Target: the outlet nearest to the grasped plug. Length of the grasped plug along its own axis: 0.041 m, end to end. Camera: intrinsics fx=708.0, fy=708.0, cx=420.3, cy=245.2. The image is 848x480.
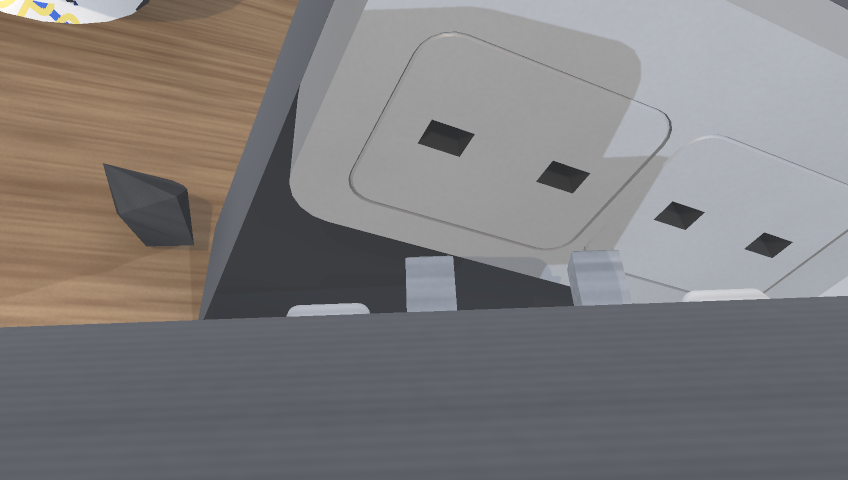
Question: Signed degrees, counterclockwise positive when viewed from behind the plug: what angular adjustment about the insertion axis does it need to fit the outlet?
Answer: -26

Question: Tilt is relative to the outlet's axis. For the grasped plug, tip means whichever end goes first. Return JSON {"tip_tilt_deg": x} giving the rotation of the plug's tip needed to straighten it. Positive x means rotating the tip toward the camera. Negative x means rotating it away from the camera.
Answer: {"tip_tilt_deg": -3}

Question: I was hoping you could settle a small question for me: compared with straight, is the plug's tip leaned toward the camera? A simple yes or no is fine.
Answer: Yes

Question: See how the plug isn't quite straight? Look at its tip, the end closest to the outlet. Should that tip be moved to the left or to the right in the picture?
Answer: Left

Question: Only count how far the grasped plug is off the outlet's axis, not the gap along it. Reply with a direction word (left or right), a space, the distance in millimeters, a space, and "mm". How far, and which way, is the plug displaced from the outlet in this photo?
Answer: left 2.0 mm

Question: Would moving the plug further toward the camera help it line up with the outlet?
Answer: No

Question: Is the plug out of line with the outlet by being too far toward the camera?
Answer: Yes
